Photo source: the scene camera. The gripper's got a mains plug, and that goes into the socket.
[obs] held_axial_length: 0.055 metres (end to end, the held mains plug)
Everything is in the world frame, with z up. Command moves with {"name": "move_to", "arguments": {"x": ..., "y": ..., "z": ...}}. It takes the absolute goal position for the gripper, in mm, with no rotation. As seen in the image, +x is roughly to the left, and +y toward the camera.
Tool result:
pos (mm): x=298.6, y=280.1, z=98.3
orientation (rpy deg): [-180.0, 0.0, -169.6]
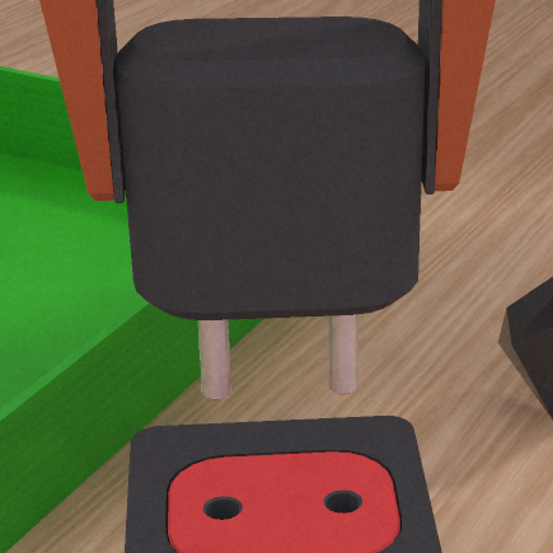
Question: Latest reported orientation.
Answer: [-180.0, 0.0, -169.6]

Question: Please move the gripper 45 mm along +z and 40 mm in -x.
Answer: {"name": "move_to", "arguments": {"x": 258.6, "y": 280.1, "z": 143.3}}

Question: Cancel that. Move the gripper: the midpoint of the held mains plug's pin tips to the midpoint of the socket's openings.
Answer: {"name": "move_to", "arguments": {"x": 298.6, "y": 280.1, "z": 77.1}}
